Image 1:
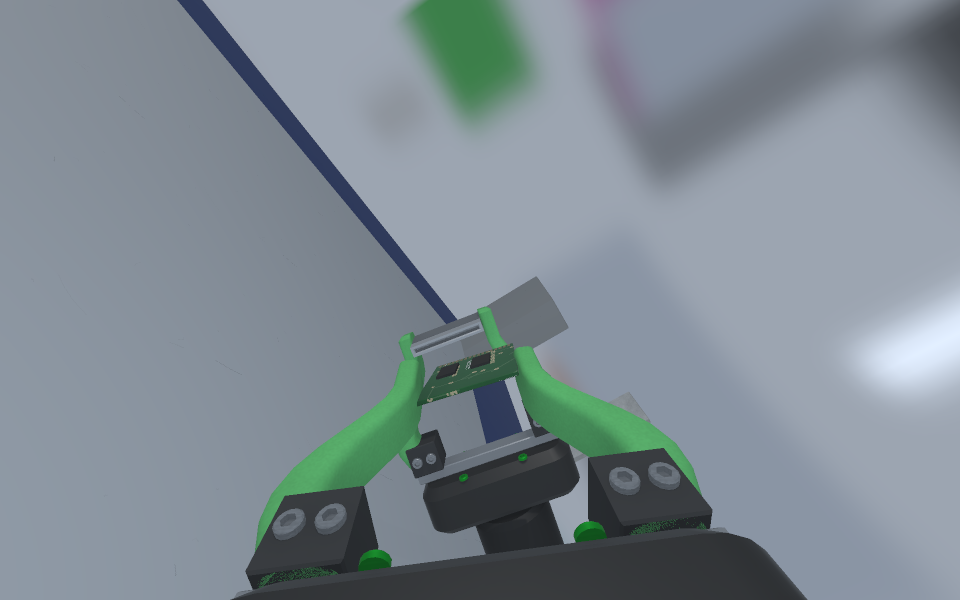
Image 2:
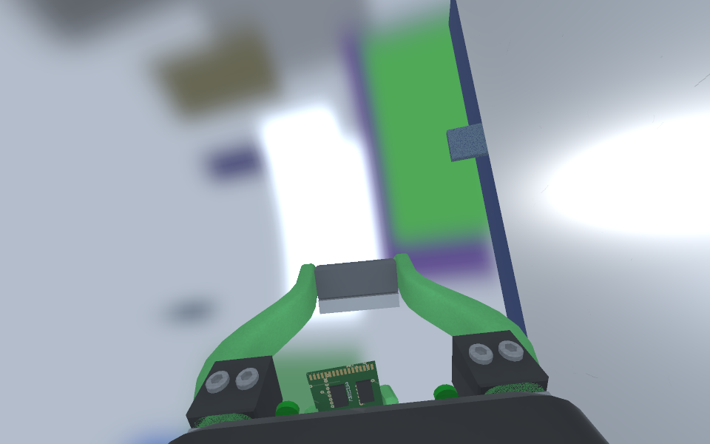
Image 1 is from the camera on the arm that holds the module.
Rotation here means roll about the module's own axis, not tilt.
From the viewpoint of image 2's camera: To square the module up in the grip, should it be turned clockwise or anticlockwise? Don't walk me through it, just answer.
anticlockwise
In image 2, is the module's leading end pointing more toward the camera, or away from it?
toward
